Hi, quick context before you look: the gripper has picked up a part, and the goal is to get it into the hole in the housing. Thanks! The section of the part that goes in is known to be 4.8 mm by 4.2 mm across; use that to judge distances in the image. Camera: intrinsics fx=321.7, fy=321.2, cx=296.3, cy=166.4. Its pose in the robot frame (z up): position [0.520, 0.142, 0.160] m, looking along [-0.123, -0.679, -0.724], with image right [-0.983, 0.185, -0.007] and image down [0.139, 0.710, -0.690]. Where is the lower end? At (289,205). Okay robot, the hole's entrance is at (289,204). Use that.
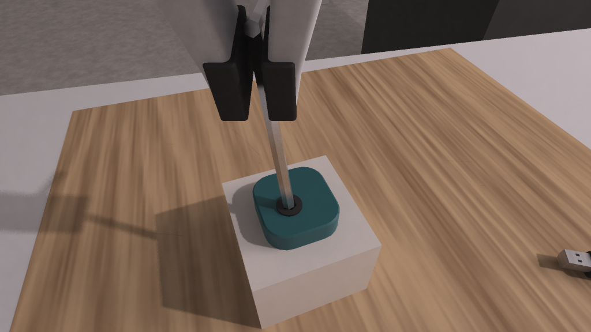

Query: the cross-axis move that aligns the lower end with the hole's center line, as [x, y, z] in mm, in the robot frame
[-0.3, -1.0, 0.0]
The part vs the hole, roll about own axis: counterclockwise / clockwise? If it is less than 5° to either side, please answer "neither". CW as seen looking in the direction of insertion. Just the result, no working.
clockwise
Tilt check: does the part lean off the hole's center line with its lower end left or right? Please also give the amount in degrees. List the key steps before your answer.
Lower end at (289,205)
50 mm back along its center line: (266,95)
If it were straight, that would be at (284,103)
The difference has a component of 18.3 px left
At about 3.31 px/mm, that's 18.3 / 3.31 = 5.5 mm
Its rear end leans asin(5.5 / 50) = 6° that way, so its lower end points right
So: right, 6°
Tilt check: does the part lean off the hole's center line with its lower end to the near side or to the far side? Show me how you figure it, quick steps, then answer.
If it were straight, the part would be seen about 37° from end-on
It's seen about 44° from end-on
Its rear end leans 44 - 37 = 7° to the far side, so its lower end points to the near side
So: near side
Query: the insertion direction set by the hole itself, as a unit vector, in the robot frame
[0.00, 0.00, -1.00]
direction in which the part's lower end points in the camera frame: [0.12, 0.76, 0.64]
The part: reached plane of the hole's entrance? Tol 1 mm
yes
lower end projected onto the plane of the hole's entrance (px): (289,206)
